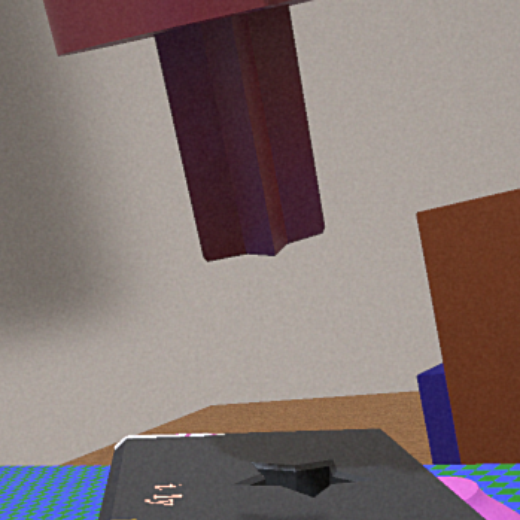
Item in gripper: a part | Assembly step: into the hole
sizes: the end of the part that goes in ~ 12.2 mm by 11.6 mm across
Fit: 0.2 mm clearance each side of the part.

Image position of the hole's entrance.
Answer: (300,475)
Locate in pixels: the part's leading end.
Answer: (261,244)
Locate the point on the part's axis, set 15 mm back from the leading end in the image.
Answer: (230,84)
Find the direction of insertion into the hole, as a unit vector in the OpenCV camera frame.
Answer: [0.02, 0.98, 0.18]
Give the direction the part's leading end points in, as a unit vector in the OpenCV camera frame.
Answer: [0.20, 0.90, 0.38]
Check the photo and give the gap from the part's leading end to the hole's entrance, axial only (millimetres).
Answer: 23.7
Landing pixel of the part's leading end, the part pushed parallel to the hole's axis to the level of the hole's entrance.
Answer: (263,478)
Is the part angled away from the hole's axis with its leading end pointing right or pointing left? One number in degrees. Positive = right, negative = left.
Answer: 10.1
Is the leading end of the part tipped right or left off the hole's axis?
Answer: right
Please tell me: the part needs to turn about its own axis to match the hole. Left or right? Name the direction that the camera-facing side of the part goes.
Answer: left
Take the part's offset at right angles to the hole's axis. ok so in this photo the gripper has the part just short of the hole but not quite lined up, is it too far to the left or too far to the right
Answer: too far to the left
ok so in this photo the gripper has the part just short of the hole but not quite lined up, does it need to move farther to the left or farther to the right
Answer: farther to the right
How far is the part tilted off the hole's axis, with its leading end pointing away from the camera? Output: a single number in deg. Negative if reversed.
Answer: 13.2
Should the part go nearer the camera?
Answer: No
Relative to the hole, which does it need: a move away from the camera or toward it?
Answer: away
